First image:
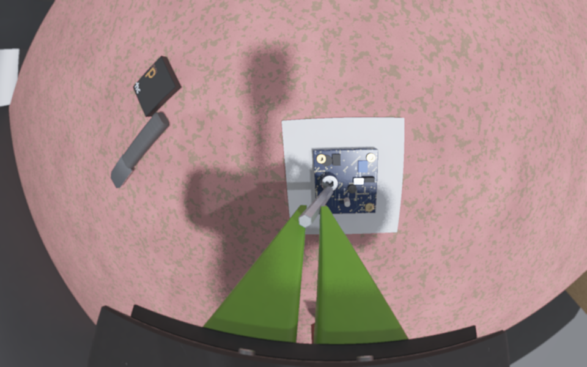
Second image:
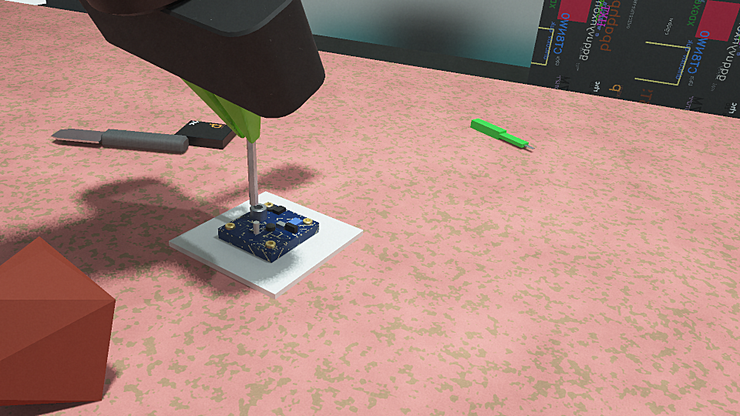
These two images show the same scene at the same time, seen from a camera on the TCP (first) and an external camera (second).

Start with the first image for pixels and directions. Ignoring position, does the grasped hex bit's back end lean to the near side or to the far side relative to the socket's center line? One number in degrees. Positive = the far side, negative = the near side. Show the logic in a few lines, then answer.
Tip at (329, 190)
50 mm back along its center line: (312, 211)
If it were straight, that would be at (329, 225)
The difference has a component of 13.1 px to the near side
At about 1.96 px/mm, that's 13.1 / 1.96 = 6.7 mm
Its back end leans asin(6.7 / 50) = 8° that way, so its tip points to the far side
=> -8
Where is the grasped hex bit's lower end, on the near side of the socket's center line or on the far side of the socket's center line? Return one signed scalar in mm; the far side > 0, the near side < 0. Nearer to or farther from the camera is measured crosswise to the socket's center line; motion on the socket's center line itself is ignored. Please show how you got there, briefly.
The first image: tip at (329, 190), socket at (329, 183)
The second image: tip at (254, 204), socket at (258, 207)
Let g be the gap along the axis, d the offset away from the first image's camera, and s the offset to the right in the first image
s ≈ -0.4 mm
In the first image it looks 4.4 mm out along the axis: 0.3 g + 0.96 d = 4.4
In the second image it looks 1.5 mm out along the axis: 0.88 g - 0.35 d - 0.33 s = 1.5
Solving: g = 3.0 mm, d = 3.6 mm
=> 3.6
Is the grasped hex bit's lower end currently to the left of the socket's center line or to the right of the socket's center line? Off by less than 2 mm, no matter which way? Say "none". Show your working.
Tip at (329, 190), socket at (329, 183)
Gap along the axis ≈ 3.1 mm
Pushed straight in, it lands at (329, 188)
Its miss has a component of 0.5 px left
Scale that way ≈ 1.47 px/mm
Offset = 0.5 / 1.47 = 0.3 mm
=> none
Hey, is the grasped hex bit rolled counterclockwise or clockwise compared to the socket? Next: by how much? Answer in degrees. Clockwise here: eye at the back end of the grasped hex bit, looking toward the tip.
Can't tell exactly from this view: probably between 9° clockwise and 19° counterclockwise. I'd look again from closer, or from another side.
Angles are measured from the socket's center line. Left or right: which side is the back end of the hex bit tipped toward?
Left
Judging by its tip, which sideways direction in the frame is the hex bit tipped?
Right
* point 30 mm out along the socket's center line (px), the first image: (330, 199)
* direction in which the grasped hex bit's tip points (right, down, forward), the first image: [0.29, -0.18, 0.94]
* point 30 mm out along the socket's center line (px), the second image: (257, 166)
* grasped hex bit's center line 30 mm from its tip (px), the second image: (252, 160)
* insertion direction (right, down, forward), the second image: [-0.07, 0.87, 0.48]
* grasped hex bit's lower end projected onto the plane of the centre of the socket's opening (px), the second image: (254, 208)
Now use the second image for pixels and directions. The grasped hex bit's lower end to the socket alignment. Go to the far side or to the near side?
far side
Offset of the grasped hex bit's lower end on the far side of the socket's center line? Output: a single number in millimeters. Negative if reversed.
-2.4
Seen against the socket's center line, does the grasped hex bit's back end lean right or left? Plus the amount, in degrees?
left, 1°
